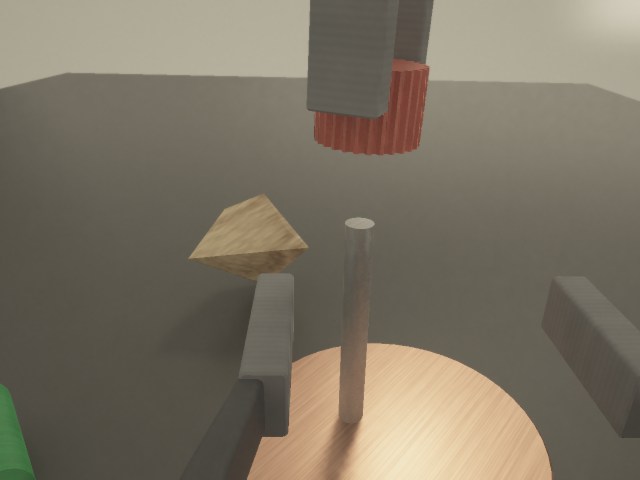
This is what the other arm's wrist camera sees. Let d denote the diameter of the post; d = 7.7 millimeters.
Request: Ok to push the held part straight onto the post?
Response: No. Tilt the held part's tail end 2° left, pivoting on its bottom. Shift the held part 0.6 mm left and 10.1 mm toward the camera. Then slide it straight on.
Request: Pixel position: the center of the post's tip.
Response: [359, 223]
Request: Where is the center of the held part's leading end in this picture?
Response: [366, 140]
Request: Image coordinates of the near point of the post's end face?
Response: [359, 228]
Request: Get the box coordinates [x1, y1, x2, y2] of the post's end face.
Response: [345, 217, 374, 229]
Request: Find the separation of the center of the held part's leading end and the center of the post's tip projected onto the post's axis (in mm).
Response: 19.5 mm
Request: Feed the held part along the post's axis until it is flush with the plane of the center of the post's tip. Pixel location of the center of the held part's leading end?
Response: [362, 209]
